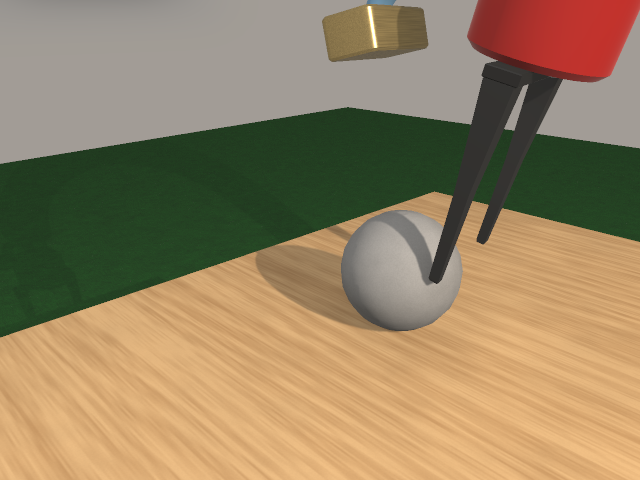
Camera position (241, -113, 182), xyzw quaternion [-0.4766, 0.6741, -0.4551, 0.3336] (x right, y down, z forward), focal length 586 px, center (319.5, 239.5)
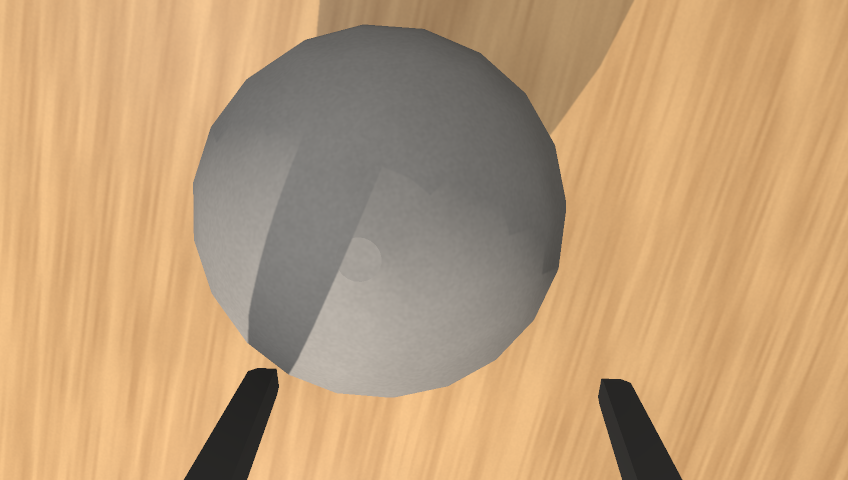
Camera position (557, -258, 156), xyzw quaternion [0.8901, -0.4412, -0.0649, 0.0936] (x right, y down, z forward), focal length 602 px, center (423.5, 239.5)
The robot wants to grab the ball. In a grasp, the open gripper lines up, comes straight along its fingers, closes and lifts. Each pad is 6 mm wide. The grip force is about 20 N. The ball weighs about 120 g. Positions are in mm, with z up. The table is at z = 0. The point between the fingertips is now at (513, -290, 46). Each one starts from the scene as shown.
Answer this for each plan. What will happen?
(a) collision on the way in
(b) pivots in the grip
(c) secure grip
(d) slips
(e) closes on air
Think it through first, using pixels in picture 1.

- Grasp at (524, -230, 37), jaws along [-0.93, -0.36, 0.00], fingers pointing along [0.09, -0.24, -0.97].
Open fingertips: (322, 264) and (398, 300)
Their height above the table: 37 mm
Way in: clear.
The fingers overlap it by 13 mm from their tips.
They meet a corner or a slope.
That's too steep for friction to hold.
Answer: d

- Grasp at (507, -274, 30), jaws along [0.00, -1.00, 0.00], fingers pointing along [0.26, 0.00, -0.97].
Open fingertips: (389, 301) and (487, 284)
Their height above the table: 30 mm
Way in: a finger hits the ball at (392, 274).
Answer: a
